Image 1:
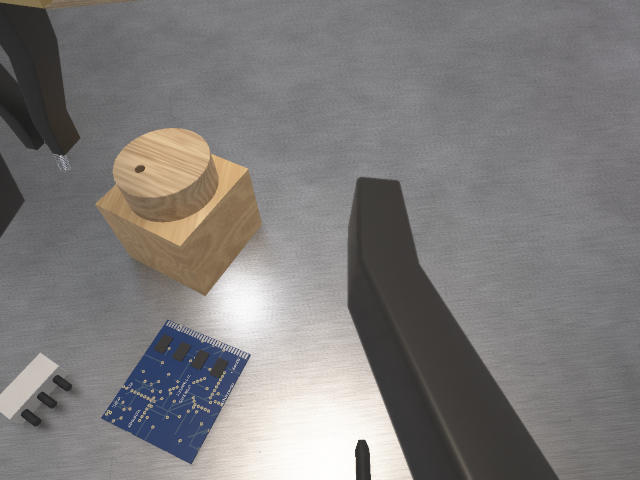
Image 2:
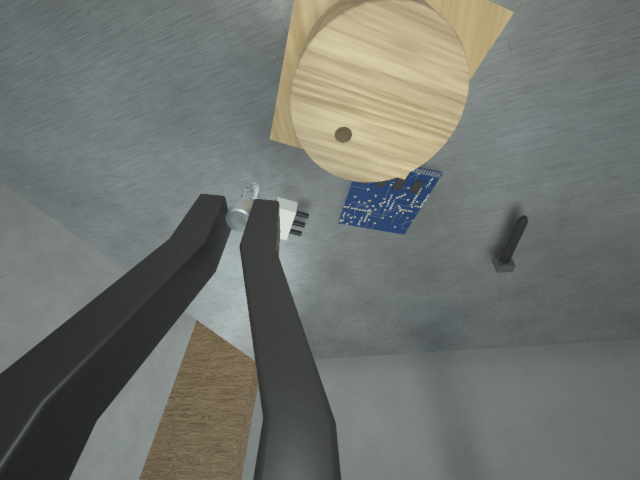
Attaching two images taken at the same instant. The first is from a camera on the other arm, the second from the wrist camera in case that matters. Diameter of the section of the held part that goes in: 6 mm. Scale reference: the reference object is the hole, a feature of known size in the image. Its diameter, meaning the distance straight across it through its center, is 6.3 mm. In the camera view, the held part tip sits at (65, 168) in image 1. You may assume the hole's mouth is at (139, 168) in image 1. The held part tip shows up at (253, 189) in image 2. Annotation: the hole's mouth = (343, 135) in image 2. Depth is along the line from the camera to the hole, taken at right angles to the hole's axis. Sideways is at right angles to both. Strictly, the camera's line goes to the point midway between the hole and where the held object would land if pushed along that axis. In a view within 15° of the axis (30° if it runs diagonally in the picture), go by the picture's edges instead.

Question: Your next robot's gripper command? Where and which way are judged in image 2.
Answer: Swing the held part's tail end 11° to the far side, pivoting on its tip. Shift the held part 30 mm right and 24 mm to the near side. Then slide it straight in.
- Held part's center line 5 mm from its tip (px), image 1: (62, 161)
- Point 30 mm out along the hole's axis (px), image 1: (120, 130)
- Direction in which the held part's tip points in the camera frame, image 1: [-0.01, 0.72, 0.69]
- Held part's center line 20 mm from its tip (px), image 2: (240, 216)
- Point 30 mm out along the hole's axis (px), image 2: (344, 185)
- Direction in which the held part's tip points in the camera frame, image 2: [0.03, -0.62, 0.79]
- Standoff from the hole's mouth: 11 mm
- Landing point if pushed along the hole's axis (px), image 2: (259, 172)
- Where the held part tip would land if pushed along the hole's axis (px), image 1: (74, 182)

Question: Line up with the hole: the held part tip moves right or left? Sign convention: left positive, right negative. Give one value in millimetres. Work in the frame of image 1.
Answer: -36

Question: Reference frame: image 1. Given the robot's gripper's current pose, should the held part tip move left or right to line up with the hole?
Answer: Right
